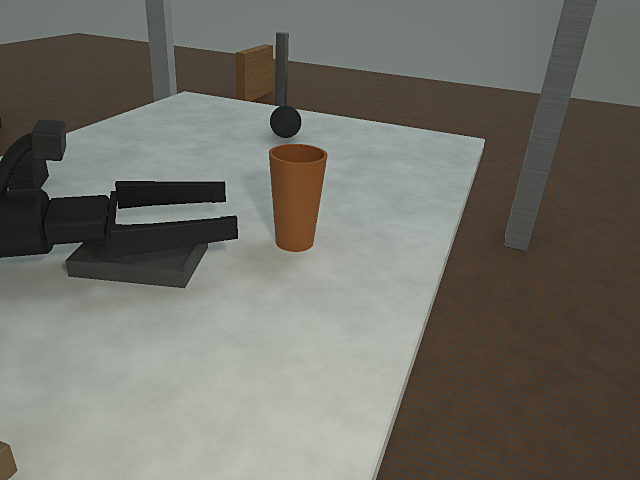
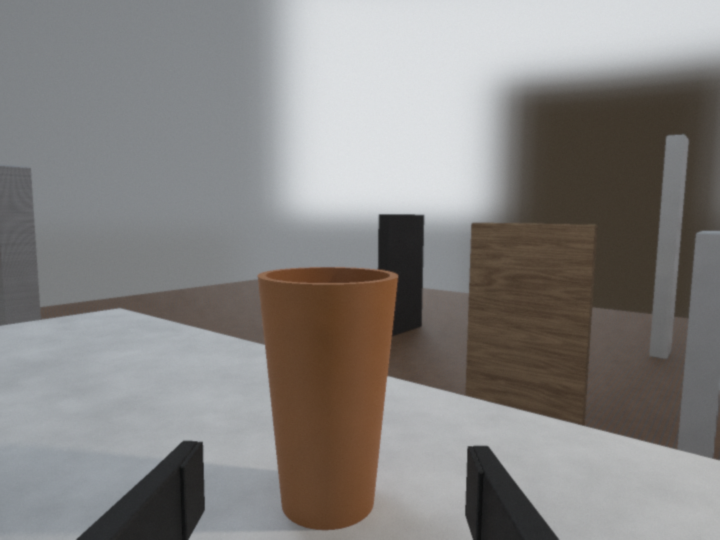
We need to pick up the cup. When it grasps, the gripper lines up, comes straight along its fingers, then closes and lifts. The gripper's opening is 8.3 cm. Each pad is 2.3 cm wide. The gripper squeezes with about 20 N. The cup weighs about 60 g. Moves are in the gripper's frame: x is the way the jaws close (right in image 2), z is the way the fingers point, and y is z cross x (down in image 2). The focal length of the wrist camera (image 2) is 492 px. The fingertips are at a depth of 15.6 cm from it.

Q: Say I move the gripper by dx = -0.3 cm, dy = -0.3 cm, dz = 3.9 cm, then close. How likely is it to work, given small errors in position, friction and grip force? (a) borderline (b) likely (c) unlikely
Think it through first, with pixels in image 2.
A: Open fingertips: [228, 416] and [438, 420]
Their height above the table: 5.7 cm
Way in: clear.
Between the pads: nothing. They close 0.7 cm short of it.
Answer: c

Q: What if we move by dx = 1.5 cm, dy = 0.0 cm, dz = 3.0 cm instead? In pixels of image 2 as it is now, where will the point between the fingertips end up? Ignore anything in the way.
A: [380, 436]

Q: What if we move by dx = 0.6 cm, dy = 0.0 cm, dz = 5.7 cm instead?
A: [357, 408]

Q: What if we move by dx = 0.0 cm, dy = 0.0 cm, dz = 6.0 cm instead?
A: [344, 405]

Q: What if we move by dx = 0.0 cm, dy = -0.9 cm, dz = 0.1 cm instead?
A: [334, 450]
